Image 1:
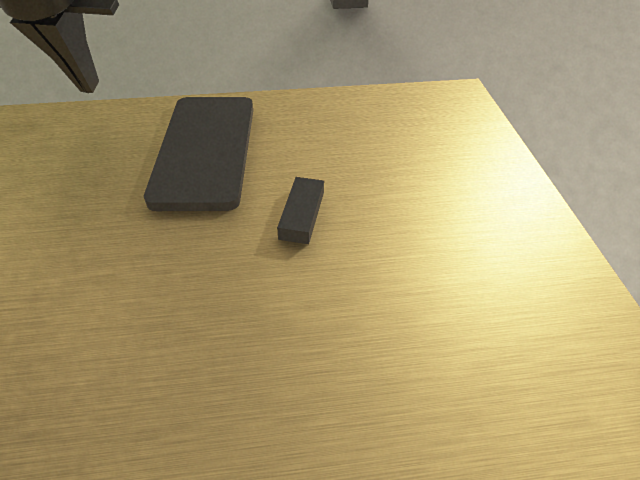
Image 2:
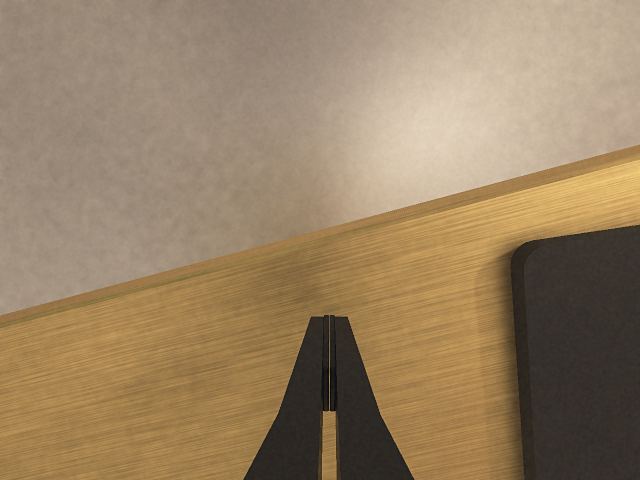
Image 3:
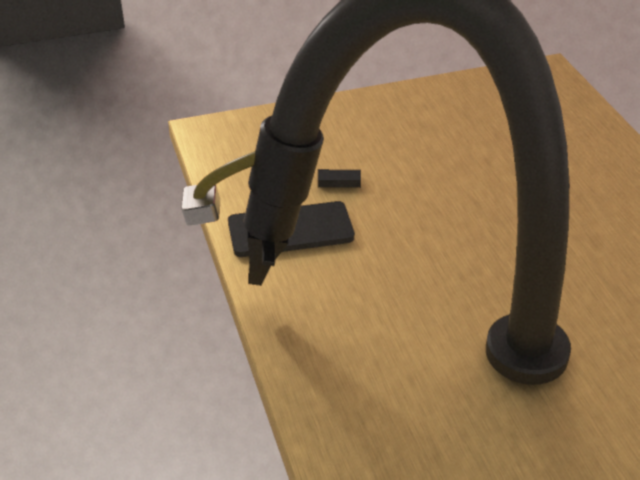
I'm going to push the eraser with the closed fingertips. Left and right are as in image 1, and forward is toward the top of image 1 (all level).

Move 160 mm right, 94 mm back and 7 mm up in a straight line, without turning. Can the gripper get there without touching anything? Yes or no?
Yes
